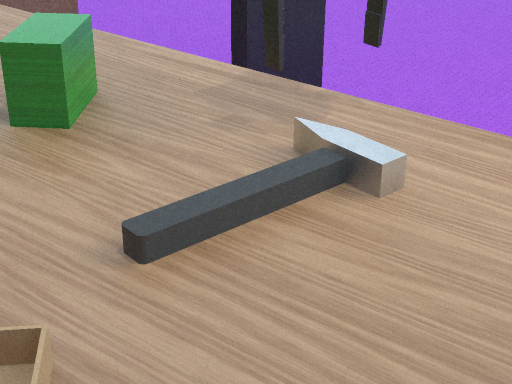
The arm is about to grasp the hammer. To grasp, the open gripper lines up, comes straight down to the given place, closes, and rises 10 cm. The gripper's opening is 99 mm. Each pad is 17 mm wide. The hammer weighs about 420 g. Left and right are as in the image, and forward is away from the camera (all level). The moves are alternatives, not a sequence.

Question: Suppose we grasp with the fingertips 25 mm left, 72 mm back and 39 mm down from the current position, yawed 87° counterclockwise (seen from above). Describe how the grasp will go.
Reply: A finger hits the hammer on the way in.

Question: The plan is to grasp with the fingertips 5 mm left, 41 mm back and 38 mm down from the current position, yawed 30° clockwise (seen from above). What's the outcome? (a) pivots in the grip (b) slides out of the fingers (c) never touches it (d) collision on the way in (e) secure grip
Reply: c

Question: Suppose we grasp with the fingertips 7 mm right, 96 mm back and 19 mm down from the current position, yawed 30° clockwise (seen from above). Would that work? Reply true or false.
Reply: false

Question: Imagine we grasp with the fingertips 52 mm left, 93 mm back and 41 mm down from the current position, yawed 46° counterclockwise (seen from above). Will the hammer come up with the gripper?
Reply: No

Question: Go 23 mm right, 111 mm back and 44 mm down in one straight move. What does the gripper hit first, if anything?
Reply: The hammer

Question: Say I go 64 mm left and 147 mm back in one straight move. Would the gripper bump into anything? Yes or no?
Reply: No

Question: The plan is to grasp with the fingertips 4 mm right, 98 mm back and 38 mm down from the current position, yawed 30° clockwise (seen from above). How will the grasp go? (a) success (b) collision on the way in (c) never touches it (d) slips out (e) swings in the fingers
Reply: a
